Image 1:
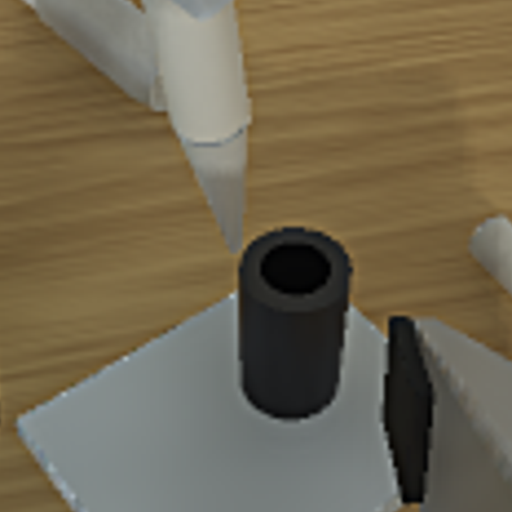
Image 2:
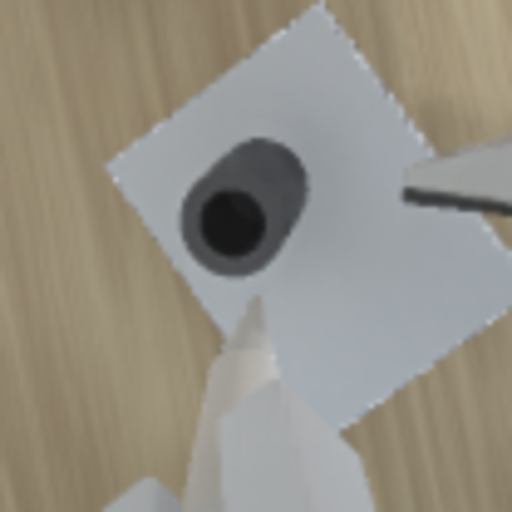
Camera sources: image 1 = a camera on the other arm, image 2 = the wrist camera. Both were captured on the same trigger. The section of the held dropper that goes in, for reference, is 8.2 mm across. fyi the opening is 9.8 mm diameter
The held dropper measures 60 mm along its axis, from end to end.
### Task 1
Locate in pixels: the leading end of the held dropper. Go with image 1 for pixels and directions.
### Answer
(235, 248)
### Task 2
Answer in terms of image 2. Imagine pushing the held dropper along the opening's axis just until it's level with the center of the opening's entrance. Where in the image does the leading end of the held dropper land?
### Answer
(267, 282)
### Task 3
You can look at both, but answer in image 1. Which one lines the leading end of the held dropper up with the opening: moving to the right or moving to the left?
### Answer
Right
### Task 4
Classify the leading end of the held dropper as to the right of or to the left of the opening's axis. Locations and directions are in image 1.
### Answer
Left
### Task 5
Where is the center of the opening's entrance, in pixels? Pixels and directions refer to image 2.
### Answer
(232, 223)
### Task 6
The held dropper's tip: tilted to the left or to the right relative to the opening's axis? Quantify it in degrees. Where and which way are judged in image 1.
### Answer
Right, 6.1°
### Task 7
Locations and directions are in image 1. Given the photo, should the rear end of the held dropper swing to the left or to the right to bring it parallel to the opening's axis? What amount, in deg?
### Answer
Right, 6.1°
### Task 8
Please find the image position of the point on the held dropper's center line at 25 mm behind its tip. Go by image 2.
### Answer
(244, 384)
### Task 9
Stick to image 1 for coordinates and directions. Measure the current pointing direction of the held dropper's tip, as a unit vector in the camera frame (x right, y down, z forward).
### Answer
[0.11, 0.56, 0.82]
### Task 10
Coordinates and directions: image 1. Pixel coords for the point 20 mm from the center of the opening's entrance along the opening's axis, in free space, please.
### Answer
(301, 157)
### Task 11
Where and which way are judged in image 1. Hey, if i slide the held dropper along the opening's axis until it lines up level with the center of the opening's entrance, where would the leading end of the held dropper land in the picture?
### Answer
(236, 296)
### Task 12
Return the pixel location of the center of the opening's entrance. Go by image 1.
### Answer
(295, 268)
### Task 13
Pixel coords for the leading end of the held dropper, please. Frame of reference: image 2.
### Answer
(256, 301)
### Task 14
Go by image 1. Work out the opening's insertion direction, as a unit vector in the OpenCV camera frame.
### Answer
[0.00, 0.65, 0.76]
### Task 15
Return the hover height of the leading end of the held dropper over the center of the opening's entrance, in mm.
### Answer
9.3 mm
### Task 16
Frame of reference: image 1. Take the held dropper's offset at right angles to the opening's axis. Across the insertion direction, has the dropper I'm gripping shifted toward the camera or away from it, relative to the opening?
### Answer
It has shifted toward the camera.
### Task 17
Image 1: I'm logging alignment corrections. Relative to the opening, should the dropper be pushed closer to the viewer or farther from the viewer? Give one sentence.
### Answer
It should be pushed farther from the viewer.
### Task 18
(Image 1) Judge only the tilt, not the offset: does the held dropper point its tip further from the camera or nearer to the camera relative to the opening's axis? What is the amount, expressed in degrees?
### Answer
Further, 6.4°
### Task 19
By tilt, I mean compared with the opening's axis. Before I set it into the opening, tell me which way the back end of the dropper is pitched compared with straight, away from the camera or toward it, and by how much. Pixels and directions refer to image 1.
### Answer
Toward the camera by 6.4°
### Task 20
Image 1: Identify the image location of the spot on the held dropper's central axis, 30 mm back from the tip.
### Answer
(202, 73)
